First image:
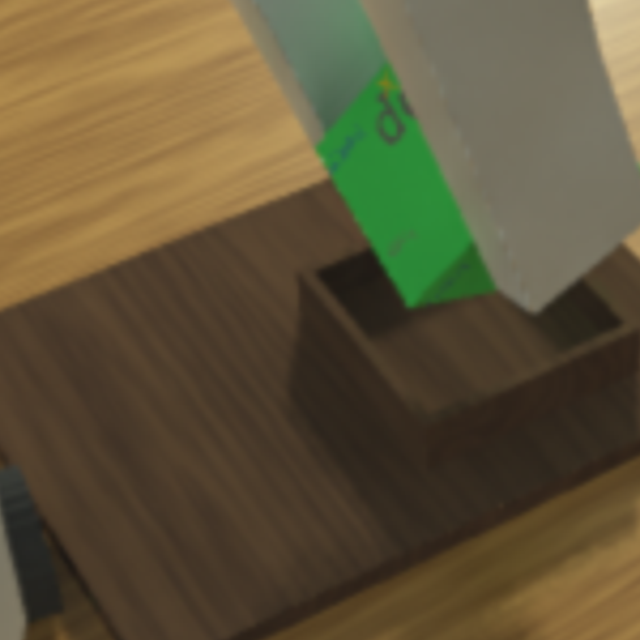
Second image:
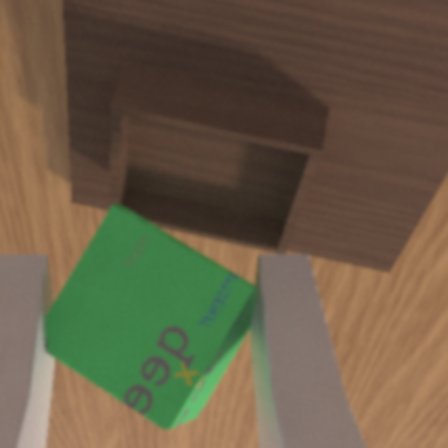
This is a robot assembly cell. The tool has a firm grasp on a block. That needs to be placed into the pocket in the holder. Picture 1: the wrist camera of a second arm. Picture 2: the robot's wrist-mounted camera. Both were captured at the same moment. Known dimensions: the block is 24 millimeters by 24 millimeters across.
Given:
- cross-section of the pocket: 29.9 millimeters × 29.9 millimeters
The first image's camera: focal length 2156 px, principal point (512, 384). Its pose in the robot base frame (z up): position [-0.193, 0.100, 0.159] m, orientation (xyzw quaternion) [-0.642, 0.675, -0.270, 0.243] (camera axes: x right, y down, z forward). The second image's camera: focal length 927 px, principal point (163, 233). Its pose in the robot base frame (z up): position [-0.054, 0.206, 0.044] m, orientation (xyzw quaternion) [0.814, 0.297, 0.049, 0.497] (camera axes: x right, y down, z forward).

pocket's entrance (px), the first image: (467, 297)
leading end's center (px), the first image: (425, 220)
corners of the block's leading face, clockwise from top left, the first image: (317, 155), (442, 141), (529, 282), (407, 305)
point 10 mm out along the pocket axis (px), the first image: (468, 242)
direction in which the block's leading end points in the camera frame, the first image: [-0.57, 0.54, 0.62]
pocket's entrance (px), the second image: (205, 186)
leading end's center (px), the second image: (197, 251)
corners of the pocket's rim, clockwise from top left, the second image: (121, 114), (310, 154), (277, 249), (117, 213)
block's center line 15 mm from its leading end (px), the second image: (147, 334)
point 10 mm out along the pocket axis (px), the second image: (193, 236)
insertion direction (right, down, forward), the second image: [0.22, -0.84, 0.50]
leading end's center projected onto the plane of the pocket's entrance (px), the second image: (216, 170)
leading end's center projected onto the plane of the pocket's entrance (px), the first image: (427, 307)
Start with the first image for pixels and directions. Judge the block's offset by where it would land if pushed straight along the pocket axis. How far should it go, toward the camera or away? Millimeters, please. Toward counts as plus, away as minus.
-2 mm
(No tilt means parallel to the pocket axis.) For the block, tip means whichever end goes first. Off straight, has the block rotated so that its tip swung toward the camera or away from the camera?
Away from the camera
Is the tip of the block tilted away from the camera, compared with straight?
Yes
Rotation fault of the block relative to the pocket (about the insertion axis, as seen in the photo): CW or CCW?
CCW
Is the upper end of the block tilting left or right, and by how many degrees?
Right, 34 degrees
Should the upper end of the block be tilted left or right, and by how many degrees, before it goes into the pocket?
Left, 34 degrees
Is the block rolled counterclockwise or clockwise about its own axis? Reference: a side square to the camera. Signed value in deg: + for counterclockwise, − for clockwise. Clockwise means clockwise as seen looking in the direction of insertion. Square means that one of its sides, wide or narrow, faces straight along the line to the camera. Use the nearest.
-25
